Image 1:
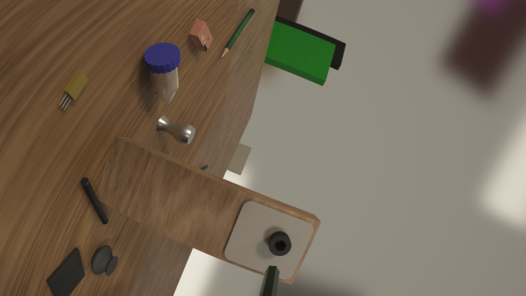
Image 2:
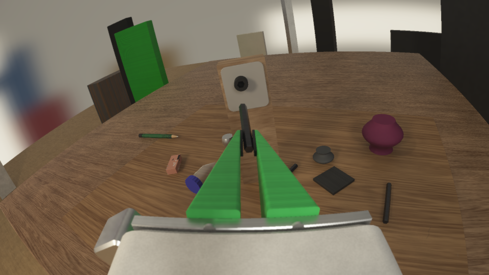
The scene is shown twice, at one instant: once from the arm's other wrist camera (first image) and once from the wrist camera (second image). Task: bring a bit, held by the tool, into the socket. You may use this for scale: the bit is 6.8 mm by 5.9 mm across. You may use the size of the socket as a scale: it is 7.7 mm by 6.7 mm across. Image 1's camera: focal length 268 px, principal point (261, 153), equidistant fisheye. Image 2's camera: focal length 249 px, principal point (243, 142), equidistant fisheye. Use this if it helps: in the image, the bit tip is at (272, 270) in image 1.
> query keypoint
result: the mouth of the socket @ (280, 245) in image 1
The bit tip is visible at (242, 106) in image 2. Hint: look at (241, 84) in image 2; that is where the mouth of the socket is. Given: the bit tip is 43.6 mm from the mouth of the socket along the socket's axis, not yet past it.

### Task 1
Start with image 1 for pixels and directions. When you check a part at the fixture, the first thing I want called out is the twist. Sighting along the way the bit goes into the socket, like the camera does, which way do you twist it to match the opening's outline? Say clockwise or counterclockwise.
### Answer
counterclockwise
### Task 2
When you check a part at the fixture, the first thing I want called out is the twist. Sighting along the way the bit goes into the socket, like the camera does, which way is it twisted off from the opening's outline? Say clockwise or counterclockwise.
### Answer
clockwise
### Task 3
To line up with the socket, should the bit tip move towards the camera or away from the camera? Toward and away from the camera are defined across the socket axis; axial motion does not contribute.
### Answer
Away
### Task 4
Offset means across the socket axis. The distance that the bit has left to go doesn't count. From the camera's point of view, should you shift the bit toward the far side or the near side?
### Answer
The far side
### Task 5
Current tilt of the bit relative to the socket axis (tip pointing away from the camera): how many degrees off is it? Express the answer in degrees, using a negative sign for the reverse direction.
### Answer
1.3
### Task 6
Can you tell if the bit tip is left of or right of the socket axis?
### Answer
Left
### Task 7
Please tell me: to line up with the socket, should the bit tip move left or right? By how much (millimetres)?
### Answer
Right, 6 mm
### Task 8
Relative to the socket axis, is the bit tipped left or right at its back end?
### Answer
Left
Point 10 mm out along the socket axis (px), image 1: (281, 251)
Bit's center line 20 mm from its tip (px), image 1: (268, 290)
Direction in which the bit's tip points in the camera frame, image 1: [0.12, 0.01, 0.99]
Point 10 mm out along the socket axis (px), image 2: (241, 87)
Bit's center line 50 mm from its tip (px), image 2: (247, 139)
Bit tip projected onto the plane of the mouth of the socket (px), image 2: (242, 91)
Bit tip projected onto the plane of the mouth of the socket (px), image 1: (269, 242)
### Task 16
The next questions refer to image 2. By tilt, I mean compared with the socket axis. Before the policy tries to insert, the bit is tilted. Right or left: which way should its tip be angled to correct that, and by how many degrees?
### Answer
Right, 3.2 degrees
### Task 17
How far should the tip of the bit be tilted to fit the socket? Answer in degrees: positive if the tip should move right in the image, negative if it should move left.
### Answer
+3.2°
